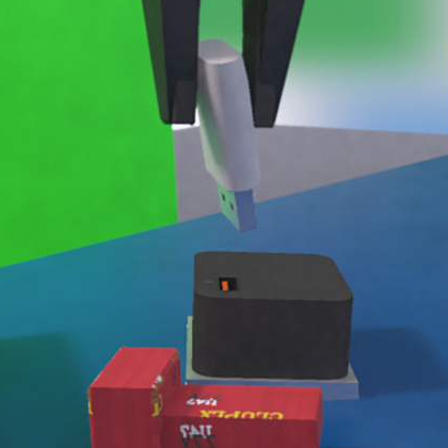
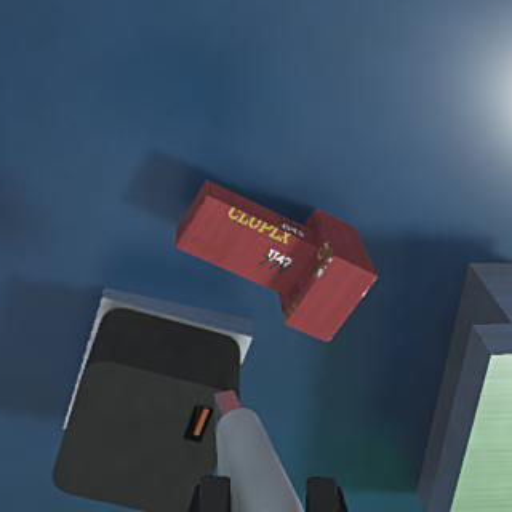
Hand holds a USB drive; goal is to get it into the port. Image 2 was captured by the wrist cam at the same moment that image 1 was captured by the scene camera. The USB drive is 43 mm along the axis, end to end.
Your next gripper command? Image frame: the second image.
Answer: Swing the USB drive's tail end 14° left and 15° to the far side, pivoting on its tip. Turn it 19° clockwise, as seen from its tail end. Move the USB drive 6.3 mm left and 27.9 mm to the far side. Then guide it straight in.
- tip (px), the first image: [239, 219]
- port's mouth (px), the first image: [228, 283]
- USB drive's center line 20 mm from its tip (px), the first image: [228, 145]
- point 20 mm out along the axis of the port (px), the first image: [231, 212]
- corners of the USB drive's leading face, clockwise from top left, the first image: [221, 212], [238, 206], [258, 227], [240, 233]
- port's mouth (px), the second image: [198, 423]
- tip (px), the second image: [224, 417]
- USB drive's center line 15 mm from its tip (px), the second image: [242, 460]
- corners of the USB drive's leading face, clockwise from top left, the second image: [213, 393], [233, 389], [236, 440], [216, 444]
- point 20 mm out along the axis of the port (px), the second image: [191, 490]
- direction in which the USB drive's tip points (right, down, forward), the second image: [-0.28, -0.11, 0.95]
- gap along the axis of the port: 24.3 mm
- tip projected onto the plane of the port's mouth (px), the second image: [228, 341]
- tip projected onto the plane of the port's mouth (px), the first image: [235, 317]
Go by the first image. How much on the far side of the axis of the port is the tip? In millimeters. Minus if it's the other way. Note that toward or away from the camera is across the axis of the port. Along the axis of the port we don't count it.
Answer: -28.5
